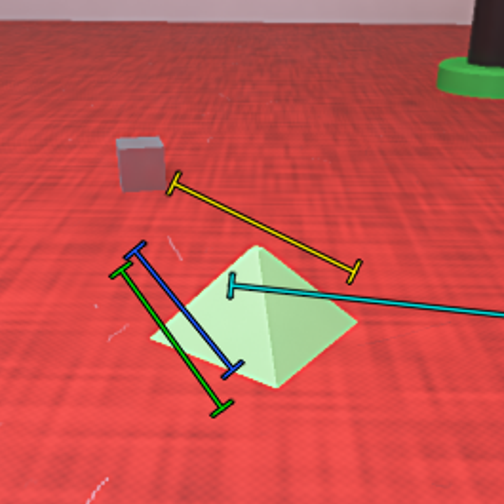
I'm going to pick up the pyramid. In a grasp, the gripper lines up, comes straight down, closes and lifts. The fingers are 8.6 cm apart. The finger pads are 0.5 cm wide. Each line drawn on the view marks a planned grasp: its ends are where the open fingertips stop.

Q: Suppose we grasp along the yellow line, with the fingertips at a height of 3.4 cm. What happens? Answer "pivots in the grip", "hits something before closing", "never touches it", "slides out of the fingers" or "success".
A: never touches it
